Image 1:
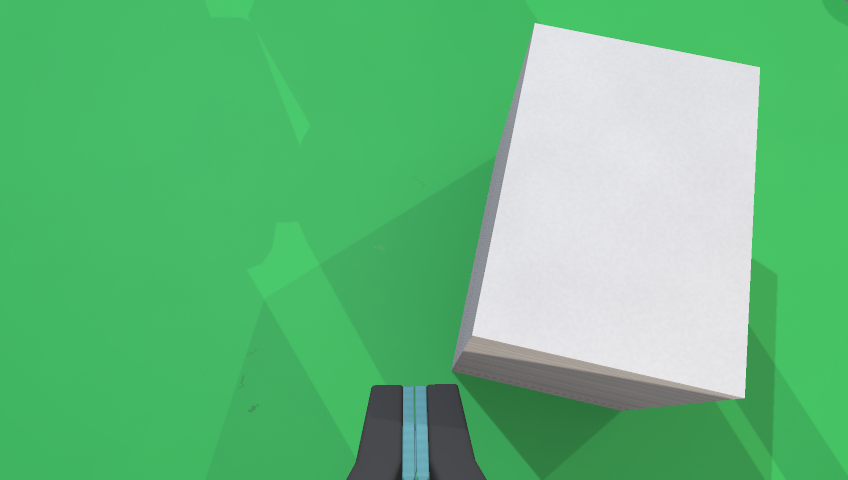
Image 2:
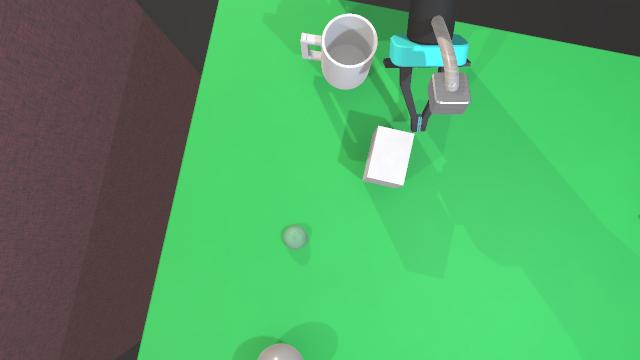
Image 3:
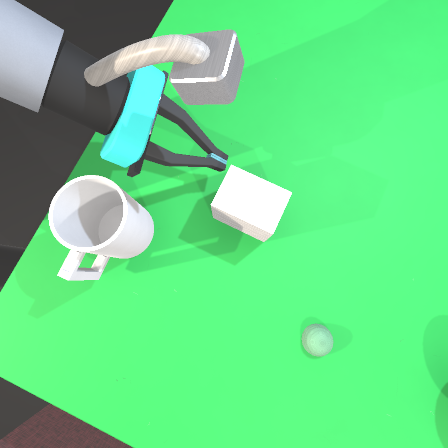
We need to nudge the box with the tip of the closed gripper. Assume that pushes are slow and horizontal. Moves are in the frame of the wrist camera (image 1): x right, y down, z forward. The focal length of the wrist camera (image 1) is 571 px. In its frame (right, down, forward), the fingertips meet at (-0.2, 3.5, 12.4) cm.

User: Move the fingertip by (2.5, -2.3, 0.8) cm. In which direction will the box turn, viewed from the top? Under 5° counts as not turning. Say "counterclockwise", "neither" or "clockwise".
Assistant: neither

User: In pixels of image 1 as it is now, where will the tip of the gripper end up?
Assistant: (525, 293)

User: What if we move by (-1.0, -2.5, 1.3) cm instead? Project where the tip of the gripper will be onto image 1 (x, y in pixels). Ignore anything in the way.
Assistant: (374, 282)

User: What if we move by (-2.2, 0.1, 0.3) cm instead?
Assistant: (316, 401)

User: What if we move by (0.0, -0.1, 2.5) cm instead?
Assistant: (416, 372)
